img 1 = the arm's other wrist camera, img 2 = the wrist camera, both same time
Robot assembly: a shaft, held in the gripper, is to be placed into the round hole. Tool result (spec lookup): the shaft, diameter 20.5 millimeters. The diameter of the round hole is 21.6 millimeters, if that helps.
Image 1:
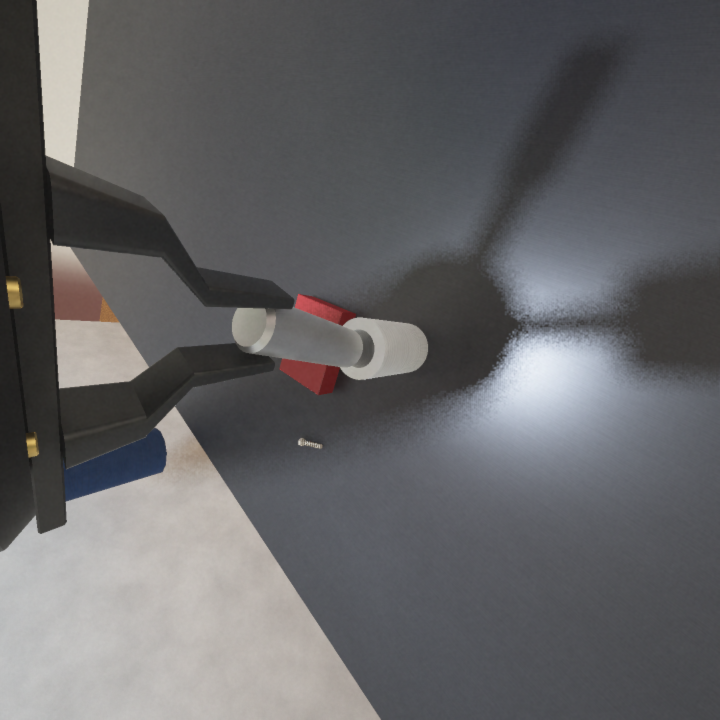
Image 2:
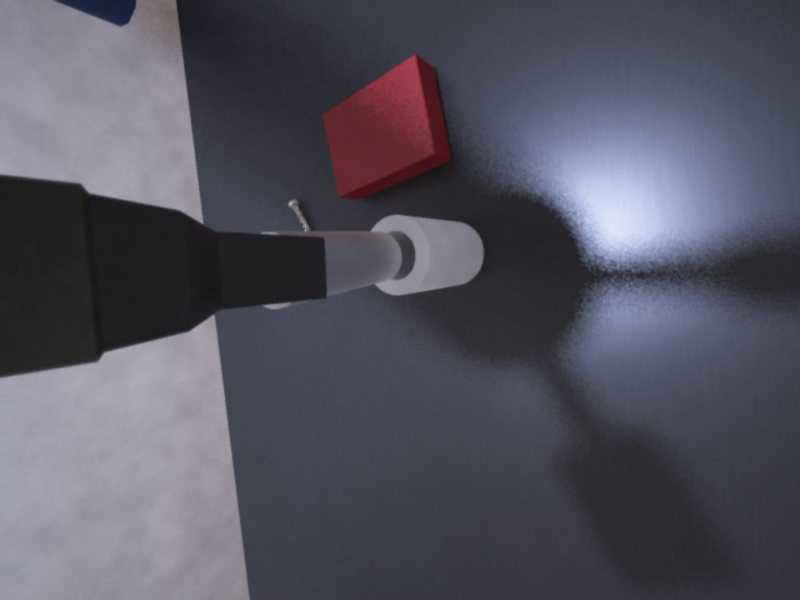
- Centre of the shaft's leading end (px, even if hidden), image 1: (347, 348)
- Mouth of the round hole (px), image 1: (358, 348)
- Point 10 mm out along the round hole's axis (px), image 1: (347, 348)
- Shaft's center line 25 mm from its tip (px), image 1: (320, 341)
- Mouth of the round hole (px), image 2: (395, 255)
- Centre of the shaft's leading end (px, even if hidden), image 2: (381, 256)
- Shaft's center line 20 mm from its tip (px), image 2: (356, 259)
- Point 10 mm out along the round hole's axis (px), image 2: (380, 256)
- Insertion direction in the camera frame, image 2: [0.58, -0.11, 0.81]
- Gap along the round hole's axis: 10.1 mm
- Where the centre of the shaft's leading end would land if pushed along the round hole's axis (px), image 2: (395, 256)
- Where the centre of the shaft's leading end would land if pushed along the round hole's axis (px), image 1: (358, 348)
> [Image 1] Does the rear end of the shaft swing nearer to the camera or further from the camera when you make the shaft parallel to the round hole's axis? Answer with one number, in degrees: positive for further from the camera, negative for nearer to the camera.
+8
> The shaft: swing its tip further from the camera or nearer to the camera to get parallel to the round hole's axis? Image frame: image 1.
Nearer
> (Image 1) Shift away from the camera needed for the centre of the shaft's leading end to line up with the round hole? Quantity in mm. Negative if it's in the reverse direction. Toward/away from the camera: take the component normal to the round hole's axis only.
+0.3
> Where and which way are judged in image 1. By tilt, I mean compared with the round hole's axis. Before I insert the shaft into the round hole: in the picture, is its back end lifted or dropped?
Lifted
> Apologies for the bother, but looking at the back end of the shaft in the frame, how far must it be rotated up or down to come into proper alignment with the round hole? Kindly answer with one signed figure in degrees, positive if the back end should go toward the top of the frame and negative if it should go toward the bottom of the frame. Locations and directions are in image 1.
-8°
